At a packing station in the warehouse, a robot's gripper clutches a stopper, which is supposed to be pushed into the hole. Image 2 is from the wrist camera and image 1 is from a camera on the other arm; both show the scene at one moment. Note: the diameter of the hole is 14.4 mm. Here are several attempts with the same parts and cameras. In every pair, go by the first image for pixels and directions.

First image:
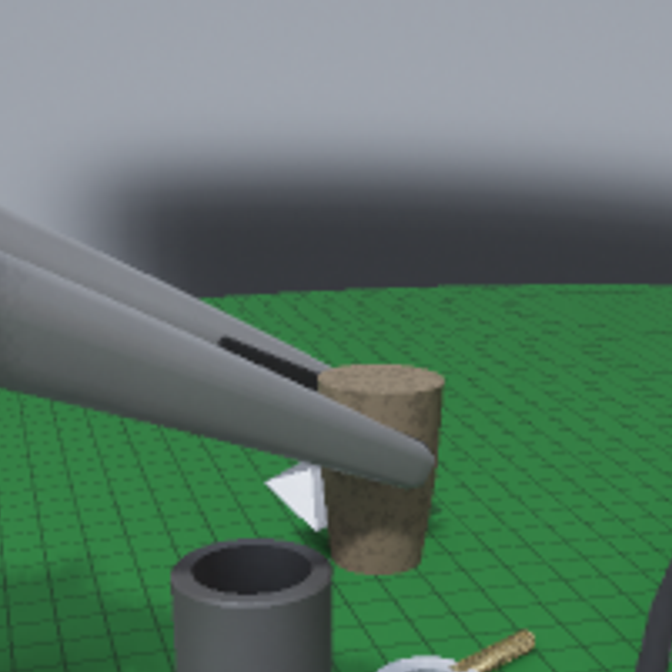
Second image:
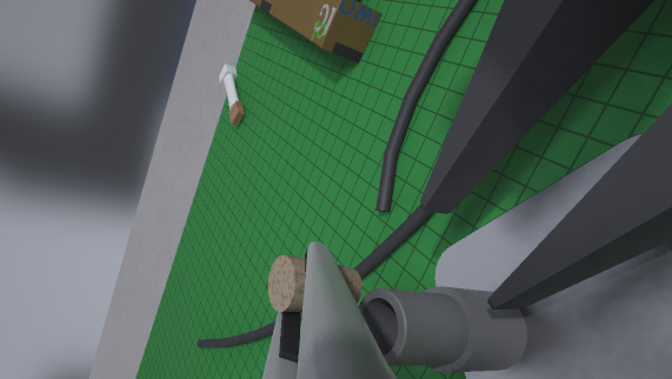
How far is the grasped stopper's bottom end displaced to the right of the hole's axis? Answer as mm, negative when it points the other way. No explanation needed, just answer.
15
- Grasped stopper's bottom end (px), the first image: (376,557)

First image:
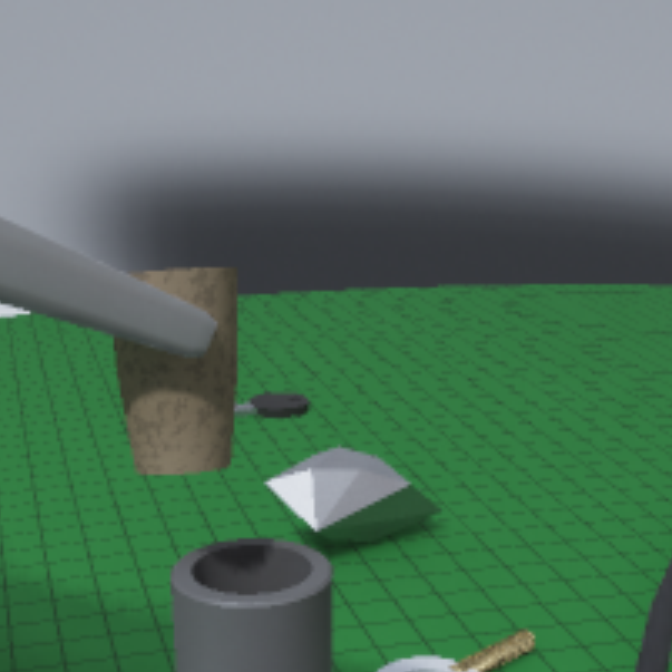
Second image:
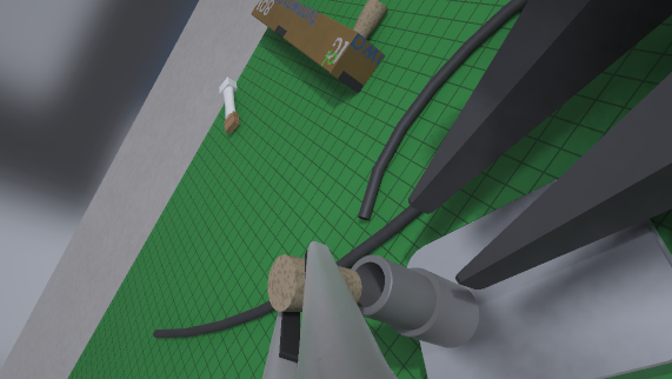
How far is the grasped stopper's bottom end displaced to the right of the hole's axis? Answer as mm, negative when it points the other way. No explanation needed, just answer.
-8
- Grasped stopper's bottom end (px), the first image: (183,467)
